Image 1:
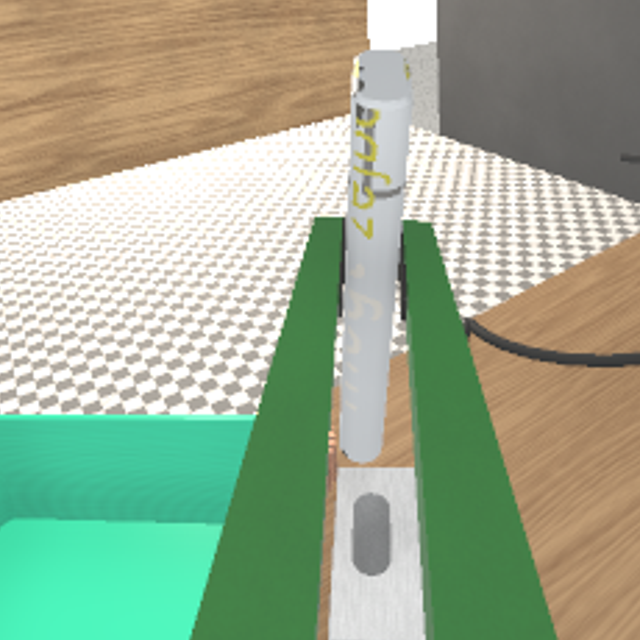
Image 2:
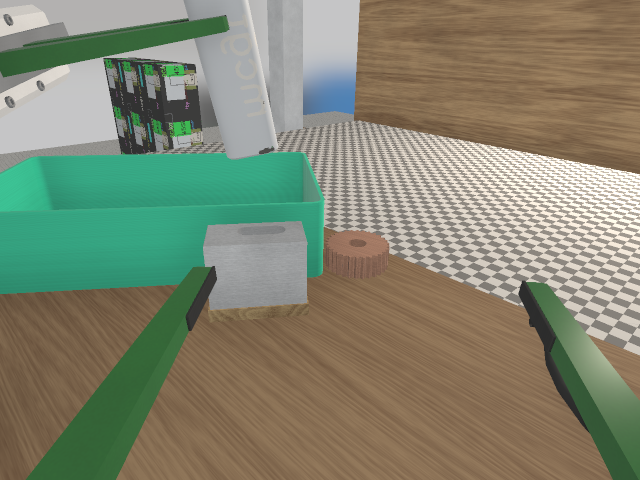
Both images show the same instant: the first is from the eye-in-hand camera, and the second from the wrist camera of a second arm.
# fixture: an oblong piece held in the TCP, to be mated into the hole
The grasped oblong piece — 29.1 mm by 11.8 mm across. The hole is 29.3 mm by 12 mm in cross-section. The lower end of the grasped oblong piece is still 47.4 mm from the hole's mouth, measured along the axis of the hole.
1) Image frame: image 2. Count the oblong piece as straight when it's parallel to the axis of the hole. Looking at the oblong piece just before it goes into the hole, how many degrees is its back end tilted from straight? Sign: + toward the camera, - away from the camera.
+6°
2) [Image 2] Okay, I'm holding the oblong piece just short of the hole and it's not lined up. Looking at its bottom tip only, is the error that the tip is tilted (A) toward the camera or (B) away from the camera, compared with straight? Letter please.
B
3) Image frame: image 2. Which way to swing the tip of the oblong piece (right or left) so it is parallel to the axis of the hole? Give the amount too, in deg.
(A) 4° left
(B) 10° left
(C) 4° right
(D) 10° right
B
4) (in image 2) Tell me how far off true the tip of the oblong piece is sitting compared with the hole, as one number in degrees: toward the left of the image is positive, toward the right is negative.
-10°
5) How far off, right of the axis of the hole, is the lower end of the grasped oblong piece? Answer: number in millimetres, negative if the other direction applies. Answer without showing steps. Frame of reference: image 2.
-3
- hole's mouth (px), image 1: (371, 531)
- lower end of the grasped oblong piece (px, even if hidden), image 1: (360, 419)
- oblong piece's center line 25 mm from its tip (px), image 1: (364, 358)
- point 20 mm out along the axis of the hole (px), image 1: (367, 483)
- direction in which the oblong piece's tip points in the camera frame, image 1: [0.01, 0.86, 0.52]
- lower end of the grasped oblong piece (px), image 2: (253, 153)
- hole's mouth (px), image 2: (261, 230)
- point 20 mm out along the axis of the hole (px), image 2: (259, 199)
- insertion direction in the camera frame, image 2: [-0.02, 0.90, 0.43]
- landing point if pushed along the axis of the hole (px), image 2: (257, 230)
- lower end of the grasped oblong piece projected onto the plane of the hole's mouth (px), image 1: (370, 538)
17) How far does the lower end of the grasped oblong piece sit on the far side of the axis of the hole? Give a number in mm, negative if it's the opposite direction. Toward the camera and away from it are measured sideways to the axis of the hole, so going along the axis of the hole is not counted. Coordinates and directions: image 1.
-3
